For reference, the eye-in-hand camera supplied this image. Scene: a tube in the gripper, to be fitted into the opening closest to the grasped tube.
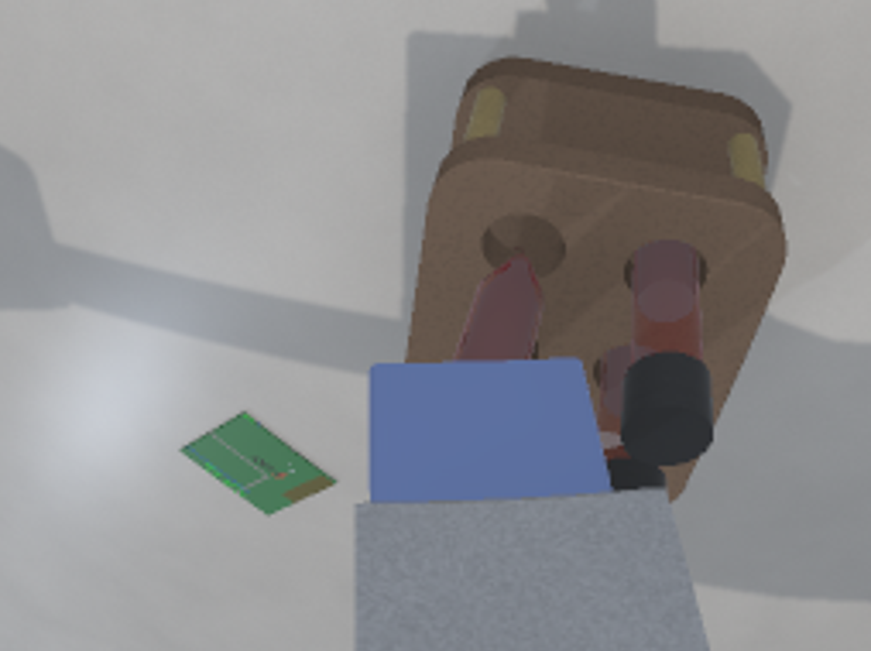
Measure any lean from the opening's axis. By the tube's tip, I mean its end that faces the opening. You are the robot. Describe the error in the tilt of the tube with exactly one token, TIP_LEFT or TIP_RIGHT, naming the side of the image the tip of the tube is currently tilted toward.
TIP_RIGHT

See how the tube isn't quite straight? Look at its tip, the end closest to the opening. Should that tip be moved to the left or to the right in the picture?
Left
